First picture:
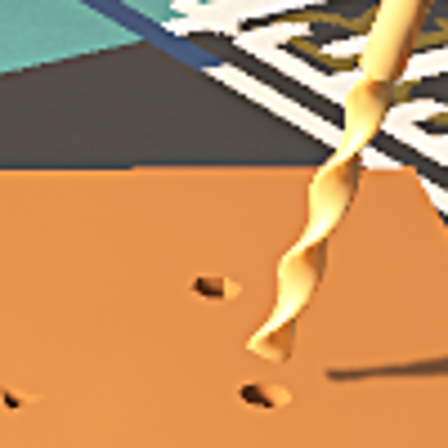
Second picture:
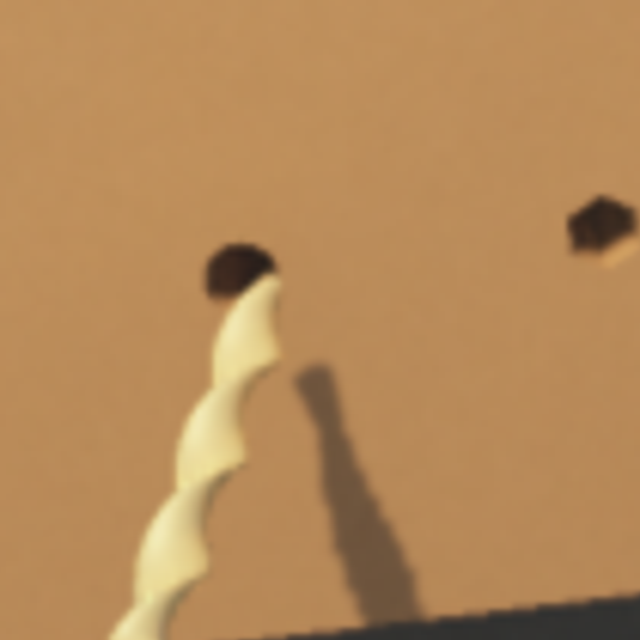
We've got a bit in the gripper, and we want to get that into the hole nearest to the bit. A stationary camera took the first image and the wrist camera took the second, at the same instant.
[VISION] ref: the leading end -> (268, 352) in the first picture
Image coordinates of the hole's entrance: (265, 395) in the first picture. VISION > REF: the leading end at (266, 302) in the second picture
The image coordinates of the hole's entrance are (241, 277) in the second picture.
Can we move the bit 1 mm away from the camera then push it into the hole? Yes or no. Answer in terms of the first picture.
No. That move goes the wrong way. Tilt the bit's rear end 12 deg left and 13 deg away from the camera, pivoting on its leading end. Move the bit 1 mm toward the camera. Then guide it straight in.
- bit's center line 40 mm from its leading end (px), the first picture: (402, 16)
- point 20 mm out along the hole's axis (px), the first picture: (285, 196)
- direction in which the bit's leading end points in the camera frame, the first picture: [-0.22, 0.74, 0.64]
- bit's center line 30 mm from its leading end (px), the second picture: (156, 615)
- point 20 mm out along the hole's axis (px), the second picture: (260, 418)
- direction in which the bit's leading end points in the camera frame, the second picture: [0.25, -0.48, 0.84]
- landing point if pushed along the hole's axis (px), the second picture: (262, 278)
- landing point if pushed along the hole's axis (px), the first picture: (265, 388)
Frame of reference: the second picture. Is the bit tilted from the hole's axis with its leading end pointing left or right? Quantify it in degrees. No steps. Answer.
right, 16 deg
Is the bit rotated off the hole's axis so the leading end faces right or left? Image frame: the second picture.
right
